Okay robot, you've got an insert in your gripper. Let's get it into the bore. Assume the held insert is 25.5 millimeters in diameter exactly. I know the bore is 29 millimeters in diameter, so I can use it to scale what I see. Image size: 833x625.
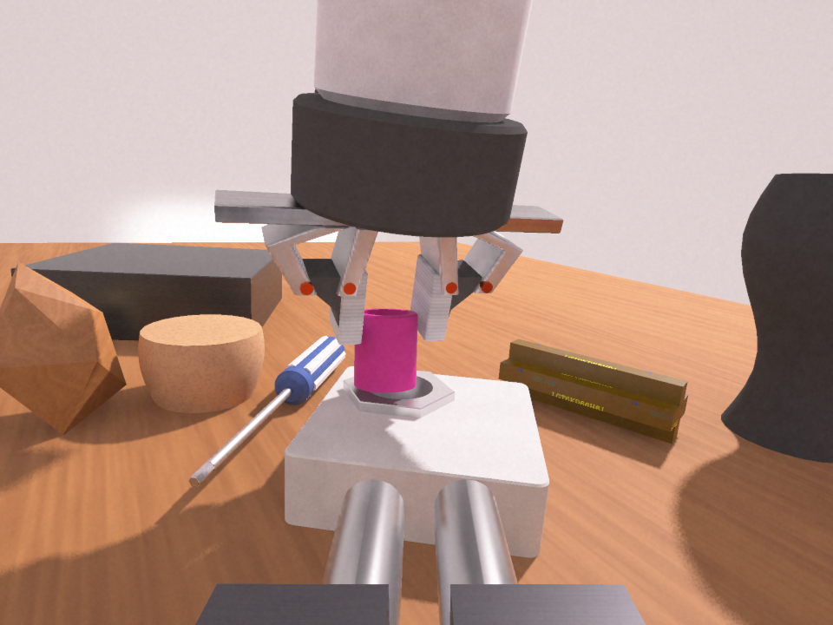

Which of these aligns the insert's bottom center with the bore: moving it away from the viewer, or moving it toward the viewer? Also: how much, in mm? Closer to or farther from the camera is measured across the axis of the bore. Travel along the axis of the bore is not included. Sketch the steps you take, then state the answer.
Bottom at (385, 384), bore at (398, 385)
Gap along the axis ≈ 1.6 mm
Pushed straight in, it lands at (384, 387)
Its miss has a component of 3.1 px toward the viewer
Scale that way ≈ 0.91 px/mm
Offset = 3.1 / 0.91 = 3.4 mm
So: Away, 3.4 mm
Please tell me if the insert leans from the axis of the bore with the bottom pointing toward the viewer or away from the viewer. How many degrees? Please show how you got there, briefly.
If it were straight, the insert would be seen about 68° from end-on
It's seen about 75° from end-on
Its top leans 75 - 68 = 7° away from the viewer, so its bottom points toward the viewer
So: Toward, 7°
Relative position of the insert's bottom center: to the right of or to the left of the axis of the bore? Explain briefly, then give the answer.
Bottom at (385, 384), bore at (398, 385)
Gap along the axis ≈ 1.6 mm
Pushed straight in, it lands at (384, 387)
Its miss has a component of 13.4 px to the left
Scale that way ≈ 2.41 px/mm
Offset = 13.4 / 2.41 = 5.6 mm
So: Left
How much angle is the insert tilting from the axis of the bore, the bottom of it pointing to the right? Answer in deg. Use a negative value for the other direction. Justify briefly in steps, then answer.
Bottom at (385, 384)
20 mm back along its center line: (385, 336)
If it were straight, that would be at (387, 337)
The difference has a component of 1.7 px to the left
At about 2.47 px/mm, that's 1.7 / 2.47 = 0.7 mm
Its top leans asin(0.7 / 20) = 2° that way, so its bottom points to the right
So: 2
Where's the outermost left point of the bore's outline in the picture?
(363, 383)
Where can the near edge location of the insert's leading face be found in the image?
(384, 392)
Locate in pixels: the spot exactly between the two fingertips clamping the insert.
(386, 330)
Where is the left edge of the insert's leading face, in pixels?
(354, 383)
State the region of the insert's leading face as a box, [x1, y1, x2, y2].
[354, 376, 416, 392]
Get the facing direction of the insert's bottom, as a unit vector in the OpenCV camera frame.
[-0.02, 0.99, 0.13]
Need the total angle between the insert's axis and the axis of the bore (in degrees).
7°
